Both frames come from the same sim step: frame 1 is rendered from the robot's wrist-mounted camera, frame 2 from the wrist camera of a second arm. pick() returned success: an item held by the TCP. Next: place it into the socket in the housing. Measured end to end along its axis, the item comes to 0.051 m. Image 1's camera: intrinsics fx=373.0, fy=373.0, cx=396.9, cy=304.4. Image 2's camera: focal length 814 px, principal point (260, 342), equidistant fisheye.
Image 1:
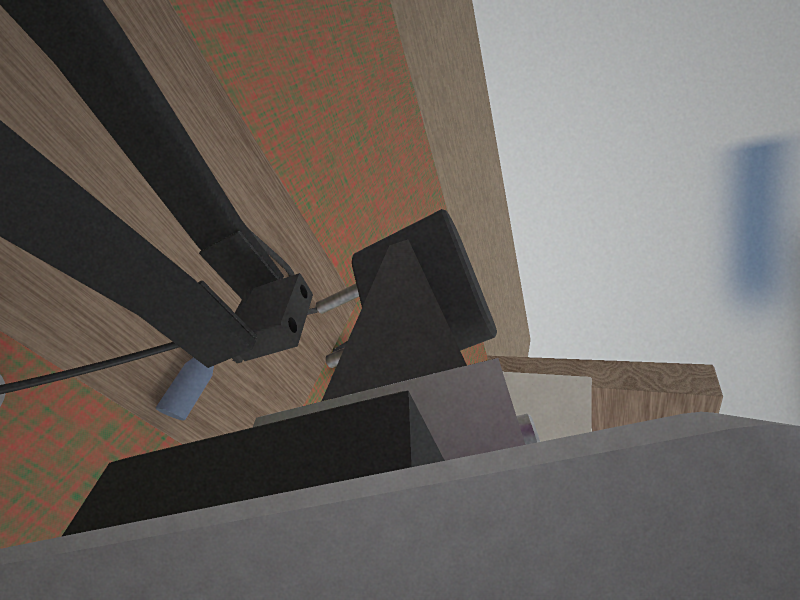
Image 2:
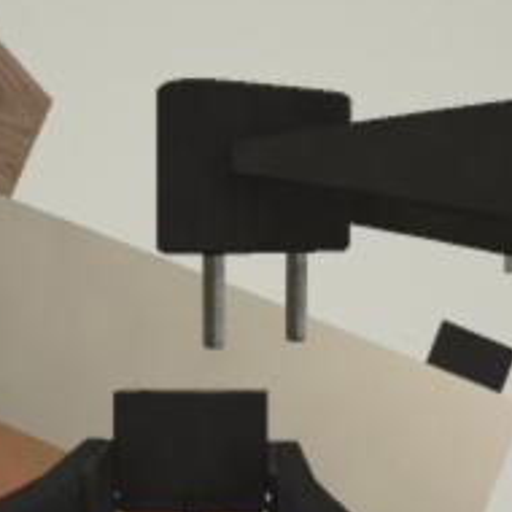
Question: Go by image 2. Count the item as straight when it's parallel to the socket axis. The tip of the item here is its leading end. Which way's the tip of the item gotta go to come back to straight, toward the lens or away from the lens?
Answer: Toward
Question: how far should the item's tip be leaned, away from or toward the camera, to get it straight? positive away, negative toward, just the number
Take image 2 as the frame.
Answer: -9°
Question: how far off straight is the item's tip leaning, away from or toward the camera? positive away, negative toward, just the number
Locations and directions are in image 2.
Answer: +9°
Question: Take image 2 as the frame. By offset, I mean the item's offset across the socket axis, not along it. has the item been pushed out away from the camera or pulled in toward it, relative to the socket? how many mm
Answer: pushed out away from the camera, 4 mm
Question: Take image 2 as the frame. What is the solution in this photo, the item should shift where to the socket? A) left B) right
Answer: A
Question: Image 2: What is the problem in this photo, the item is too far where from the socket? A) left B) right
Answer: B
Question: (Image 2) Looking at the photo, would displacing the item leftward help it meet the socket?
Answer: Yes
